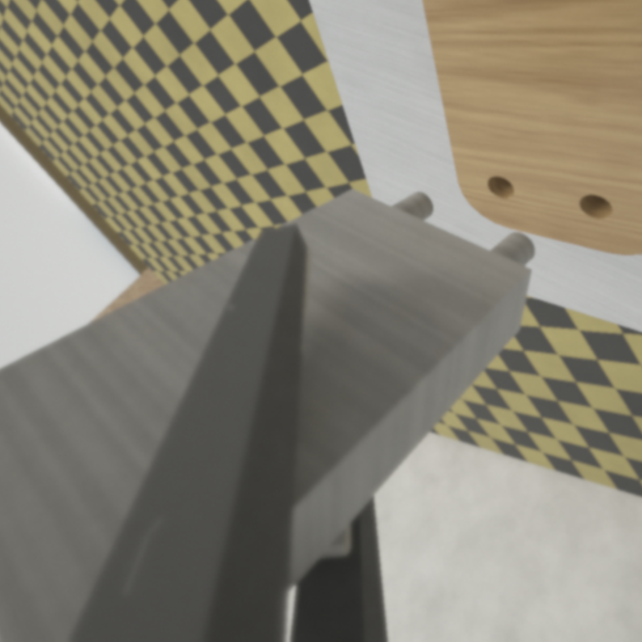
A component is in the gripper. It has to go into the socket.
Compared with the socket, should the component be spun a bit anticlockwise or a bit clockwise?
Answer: anticlockwise
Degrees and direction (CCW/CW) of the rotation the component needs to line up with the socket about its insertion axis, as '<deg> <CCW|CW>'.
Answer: 6.5 CCW
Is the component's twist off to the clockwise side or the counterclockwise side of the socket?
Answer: clockwise
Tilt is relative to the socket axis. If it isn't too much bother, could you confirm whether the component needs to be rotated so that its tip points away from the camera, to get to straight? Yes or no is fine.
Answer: No
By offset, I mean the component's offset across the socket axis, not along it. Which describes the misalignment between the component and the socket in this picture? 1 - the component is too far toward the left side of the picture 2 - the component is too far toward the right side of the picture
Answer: 1
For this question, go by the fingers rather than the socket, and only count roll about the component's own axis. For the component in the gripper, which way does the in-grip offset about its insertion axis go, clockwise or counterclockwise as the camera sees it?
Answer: clockwise
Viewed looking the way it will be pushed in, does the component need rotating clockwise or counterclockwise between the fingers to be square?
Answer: counterclockwise
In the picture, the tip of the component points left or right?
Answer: right
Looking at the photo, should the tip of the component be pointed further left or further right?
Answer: It should be pointed further left.
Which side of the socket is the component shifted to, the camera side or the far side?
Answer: The camera side, 8.9 mm.
